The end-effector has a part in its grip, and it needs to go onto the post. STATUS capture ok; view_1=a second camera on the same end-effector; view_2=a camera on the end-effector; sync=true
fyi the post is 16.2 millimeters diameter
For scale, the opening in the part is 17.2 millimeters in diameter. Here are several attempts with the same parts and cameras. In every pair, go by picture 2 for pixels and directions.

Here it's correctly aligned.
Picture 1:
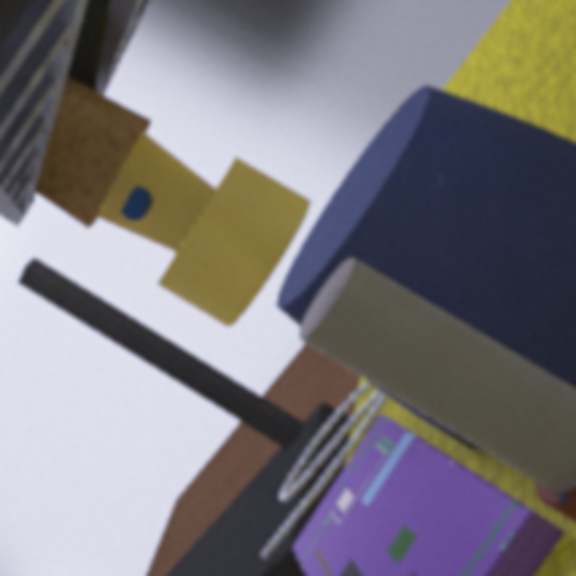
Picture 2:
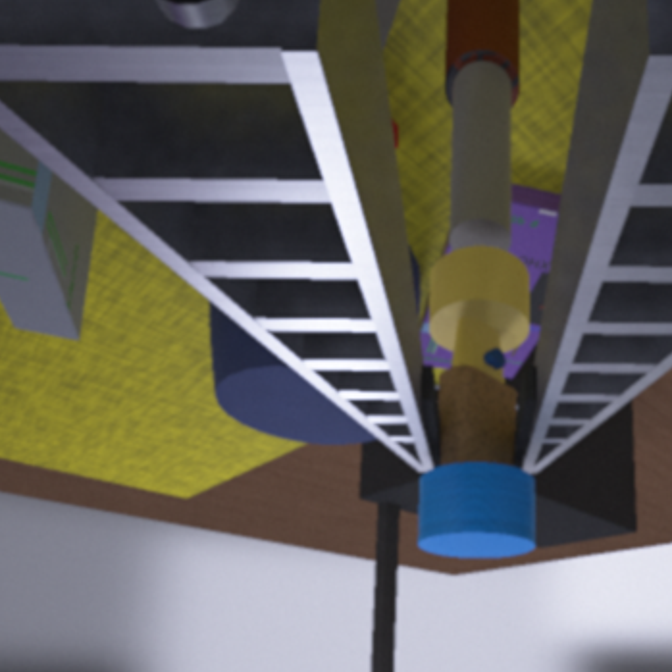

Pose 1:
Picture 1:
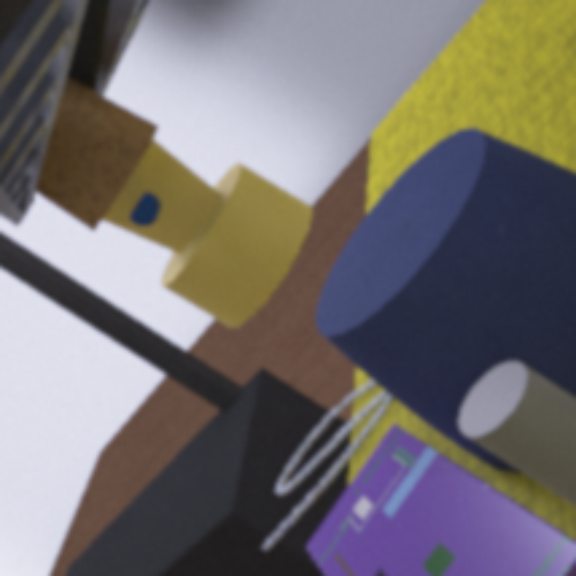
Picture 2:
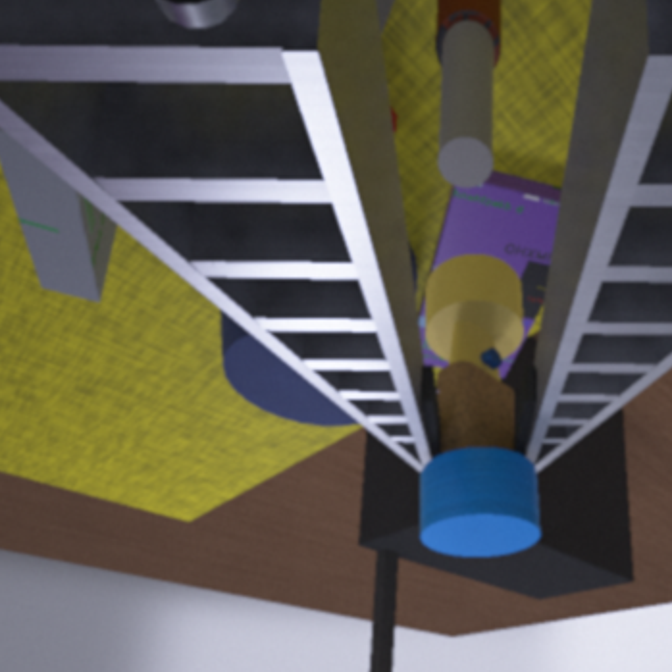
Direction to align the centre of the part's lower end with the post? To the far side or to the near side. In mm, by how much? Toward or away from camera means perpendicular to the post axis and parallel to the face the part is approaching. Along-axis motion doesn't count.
3.1 mm to the far side
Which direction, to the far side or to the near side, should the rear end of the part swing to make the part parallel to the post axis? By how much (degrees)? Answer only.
1° to the far side
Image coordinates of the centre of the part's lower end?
(473, 290)
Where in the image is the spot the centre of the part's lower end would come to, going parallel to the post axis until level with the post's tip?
(475, 154)

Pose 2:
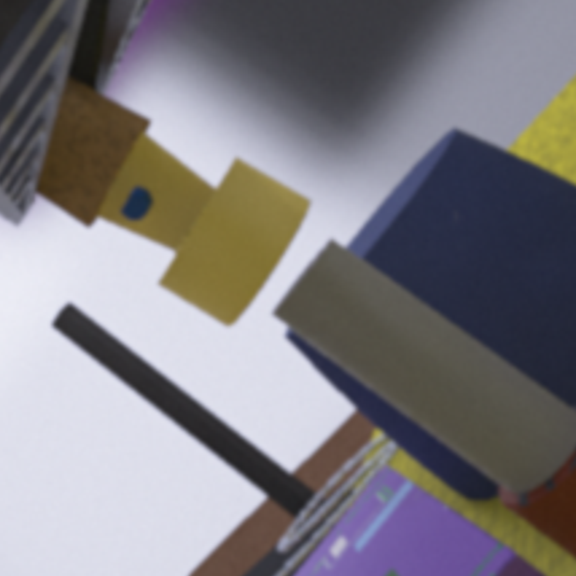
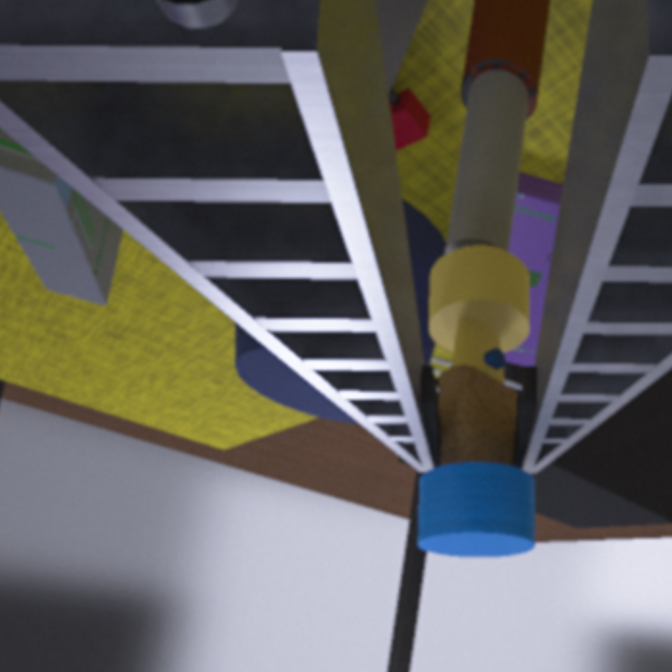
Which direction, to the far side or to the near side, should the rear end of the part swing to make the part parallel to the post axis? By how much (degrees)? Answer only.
4° to the far side
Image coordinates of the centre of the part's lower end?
(479, 279)
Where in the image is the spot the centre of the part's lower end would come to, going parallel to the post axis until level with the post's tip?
(482, 260)

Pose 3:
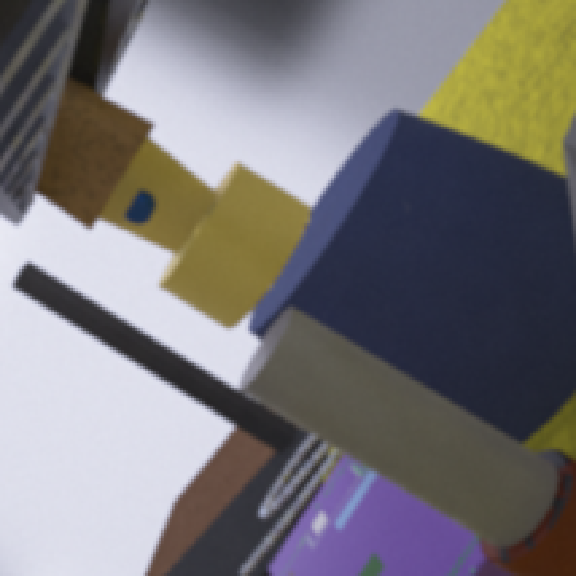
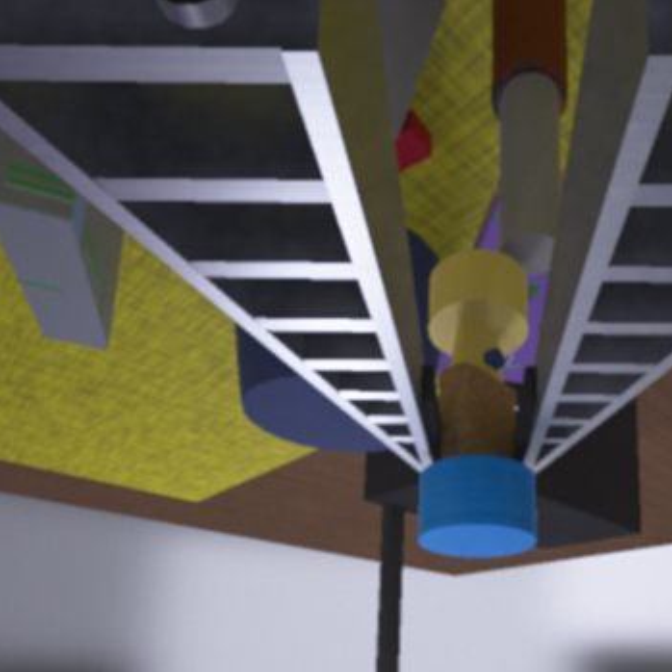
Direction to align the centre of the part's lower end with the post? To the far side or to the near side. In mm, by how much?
3.0 mm to the near side
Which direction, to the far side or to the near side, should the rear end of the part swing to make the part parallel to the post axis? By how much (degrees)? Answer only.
3° to the far side
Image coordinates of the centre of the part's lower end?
(478, 284)
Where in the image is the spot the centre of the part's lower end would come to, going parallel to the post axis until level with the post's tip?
(478, 264)
